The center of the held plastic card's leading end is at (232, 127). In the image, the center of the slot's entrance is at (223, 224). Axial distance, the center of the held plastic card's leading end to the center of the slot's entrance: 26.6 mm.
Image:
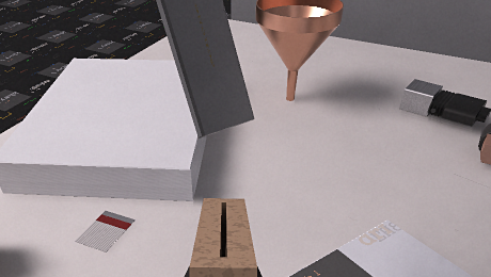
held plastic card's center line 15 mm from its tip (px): (215, 69)
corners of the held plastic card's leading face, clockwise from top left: (200, 137), (251, 120), (253, 119), (204, 136)
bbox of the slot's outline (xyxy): [219, 202, 227, 256]
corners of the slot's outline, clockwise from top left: (221, 202), (226, 203), (227, 256), (219, 256)
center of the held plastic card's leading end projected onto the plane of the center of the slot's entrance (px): (230, 223)
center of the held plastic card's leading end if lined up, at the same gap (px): (224, 127)
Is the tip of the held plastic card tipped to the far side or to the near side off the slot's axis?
near side
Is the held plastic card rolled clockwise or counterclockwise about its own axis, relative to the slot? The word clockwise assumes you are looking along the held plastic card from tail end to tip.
clockwise
